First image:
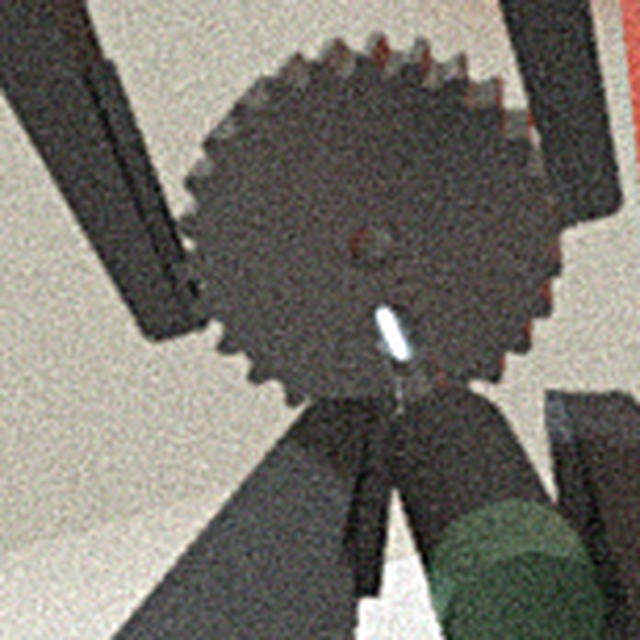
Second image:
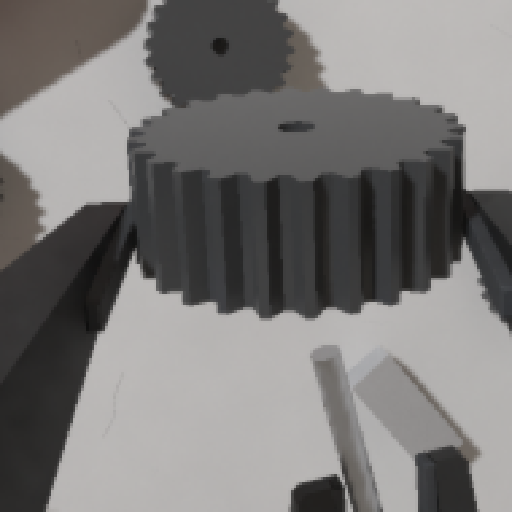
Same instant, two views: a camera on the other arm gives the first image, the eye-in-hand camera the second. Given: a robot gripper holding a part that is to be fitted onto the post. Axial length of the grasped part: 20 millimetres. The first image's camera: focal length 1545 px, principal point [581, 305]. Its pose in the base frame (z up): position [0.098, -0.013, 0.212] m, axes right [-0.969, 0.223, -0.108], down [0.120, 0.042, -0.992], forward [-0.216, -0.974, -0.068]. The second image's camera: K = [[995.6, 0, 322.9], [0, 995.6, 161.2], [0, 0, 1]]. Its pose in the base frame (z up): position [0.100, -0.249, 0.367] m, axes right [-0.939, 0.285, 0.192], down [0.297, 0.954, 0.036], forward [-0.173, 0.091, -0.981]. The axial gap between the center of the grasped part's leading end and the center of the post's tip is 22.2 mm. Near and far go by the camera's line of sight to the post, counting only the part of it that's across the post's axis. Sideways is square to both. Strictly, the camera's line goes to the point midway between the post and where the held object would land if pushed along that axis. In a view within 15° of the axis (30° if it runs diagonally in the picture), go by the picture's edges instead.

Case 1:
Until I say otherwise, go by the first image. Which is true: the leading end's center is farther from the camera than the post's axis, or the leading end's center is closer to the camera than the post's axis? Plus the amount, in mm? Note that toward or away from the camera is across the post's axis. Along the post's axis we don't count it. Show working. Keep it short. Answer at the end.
The first image: leading end at [371, 248], post at [394, 324]
The second image: leading end at [300, 245], post at [325, 352]
Let g be the gap along the axis, d the offset away from the first image's camera, and s the offset to the right in the first image
s ≈ 1.4 mm
In the first image it looks 10.6 mm out along the axis: 0.32 g - 0.95 d + 0.01 s = 10.6
In the second image it looks 17.4 mm out along the axis: 0.87 g + 0.48 d - 0.09 s = 17.4
Solving: g = 22.2 mm, d = -3.7 mm
So: 3.7 mm closer

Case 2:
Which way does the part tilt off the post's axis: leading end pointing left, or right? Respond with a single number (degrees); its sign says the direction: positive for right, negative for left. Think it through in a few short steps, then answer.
Leading end at [371, 248]
10 mm back along its center line: [377, 228]
If it were straight, that would be at [362, 231]
The difference has a component of 14.9 px right
At about 7.16 px/mm, that's 14.9 / 7.16 = 2.1 mm
Its back end leans asin(2.1 / 10) = 12° that way, so its leading end points left
So: -12
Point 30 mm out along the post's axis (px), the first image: [366, 263]
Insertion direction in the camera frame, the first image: [0.24, 0.28, -0.93]
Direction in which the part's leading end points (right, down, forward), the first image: [0.04, 0.32, -0.95]
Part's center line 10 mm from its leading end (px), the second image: [298, 187]
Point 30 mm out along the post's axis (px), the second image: [282, 194]
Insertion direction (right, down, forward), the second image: [0.23, 0.92, 0.32]
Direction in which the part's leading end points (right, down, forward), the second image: [0.02, 0.95, 0.31]
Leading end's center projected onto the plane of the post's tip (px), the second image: [331, 363]
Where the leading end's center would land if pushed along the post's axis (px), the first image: [392, 293]
